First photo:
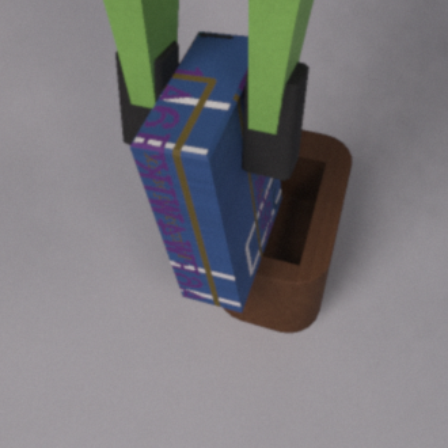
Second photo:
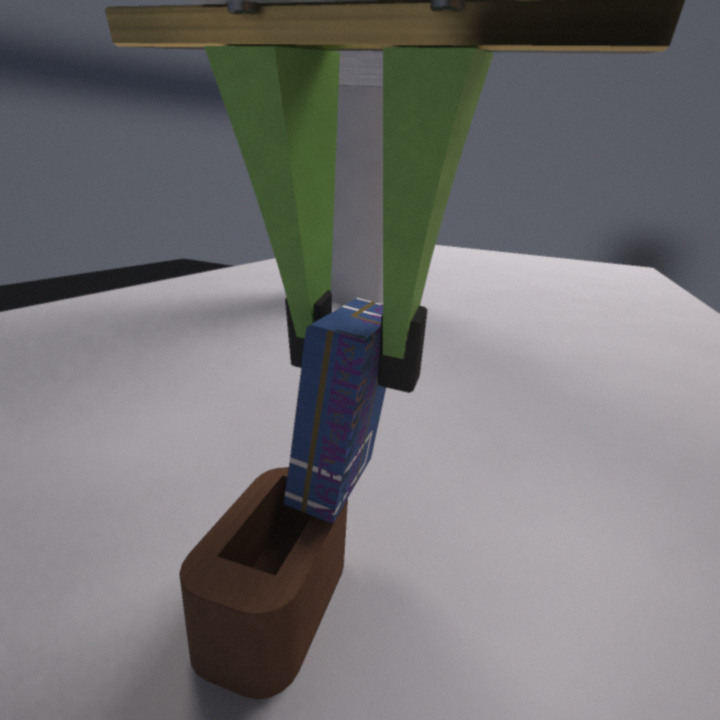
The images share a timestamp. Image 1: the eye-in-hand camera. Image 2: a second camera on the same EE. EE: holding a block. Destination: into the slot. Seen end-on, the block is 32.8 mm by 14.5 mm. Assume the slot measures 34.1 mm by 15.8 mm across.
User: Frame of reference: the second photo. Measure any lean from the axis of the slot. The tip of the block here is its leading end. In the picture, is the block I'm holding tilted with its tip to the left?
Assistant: Yes
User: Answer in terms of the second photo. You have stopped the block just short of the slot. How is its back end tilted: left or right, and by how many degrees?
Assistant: Right, 6°
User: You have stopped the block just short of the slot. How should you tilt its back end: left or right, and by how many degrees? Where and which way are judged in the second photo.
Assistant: Left, 6°
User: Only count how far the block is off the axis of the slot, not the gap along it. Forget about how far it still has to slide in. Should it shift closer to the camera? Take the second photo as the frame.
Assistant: Yes
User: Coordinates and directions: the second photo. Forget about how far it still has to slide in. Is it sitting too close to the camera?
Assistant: No
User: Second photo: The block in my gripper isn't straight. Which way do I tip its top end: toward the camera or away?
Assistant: Away from the camera.
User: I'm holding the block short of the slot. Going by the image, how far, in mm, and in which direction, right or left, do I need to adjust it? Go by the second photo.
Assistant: 14.5 mm, left
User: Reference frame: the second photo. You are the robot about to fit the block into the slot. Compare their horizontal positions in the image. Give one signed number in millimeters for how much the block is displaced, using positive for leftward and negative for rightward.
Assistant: -14.5 mm
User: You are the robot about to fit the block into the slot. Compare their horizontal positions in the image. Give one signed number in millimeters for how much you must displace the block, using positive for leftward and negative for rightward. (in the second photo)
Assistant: +14.5 mm
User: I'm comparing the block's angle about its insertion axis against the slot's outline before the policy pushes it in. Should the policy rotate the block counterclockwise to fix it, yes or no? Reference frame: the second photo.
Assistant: Yes.
